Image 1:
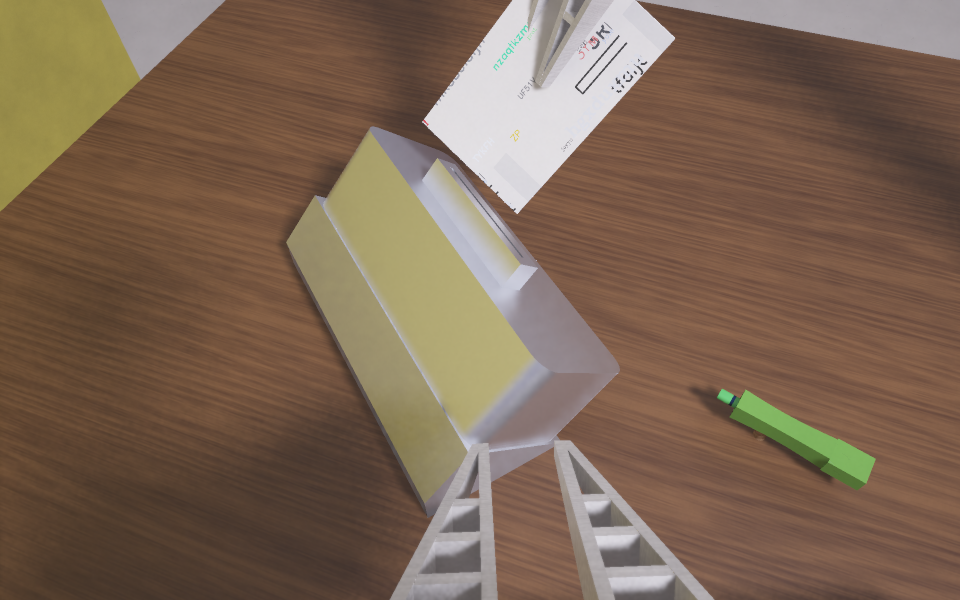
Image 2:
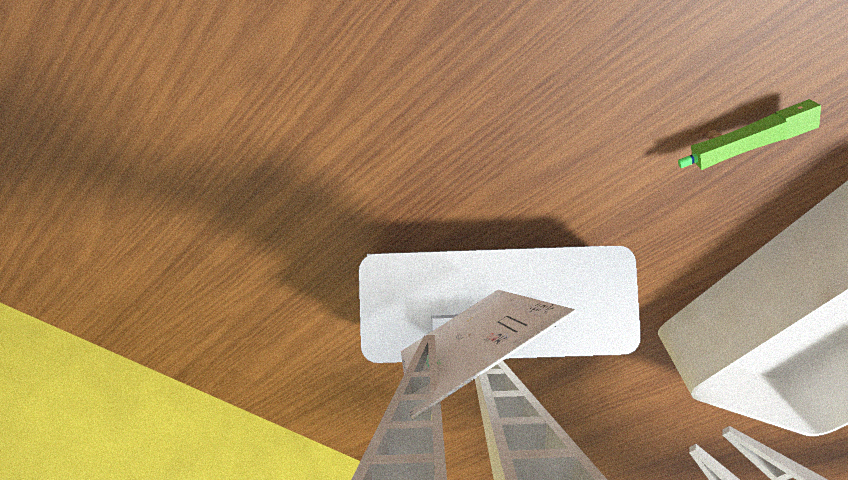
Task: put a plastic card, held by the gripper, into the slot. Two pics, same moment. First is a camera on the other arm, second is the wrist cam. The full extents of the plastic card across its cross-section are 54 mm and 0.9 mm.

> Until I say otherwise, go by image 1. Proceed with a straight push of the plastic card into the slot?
No. Swing the plastic card's rear end 3° left and 3° to the far side, pivoting on its tip. Roll it 30° clockwise, as seen from its rear end. Shift the plastic card 14.9 mm right and 18.7 mm to the near side. Then slide it straight in.
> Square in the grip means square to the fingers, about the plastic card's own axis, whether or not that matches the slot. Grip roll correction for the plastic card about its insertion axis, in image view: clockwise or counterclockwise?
clockwise
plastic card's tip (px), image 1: (469, 167)
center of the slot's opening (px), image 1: (485, 210)
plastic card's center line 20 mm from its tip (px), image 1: (500, 130)
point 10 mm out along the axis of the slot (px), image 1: (500, 190)
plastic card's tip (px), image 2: (450, 320)
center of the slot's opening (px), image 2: (499, 327)
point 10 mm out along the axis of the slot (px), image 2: (503, 330)
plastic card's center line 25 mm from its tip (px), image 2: (459, 328)
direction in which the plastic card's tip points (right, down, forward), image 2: [-0.08, 0.05, 1.00]
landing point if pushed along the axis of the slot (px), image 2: (449, 319)
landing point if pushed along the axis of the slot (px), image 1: (463, 176)
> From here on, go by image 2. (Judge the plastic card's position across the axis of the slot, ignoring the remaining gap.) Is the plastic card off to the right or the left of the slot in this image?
The left
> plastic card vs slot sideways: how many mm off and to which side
23.6 mm, left
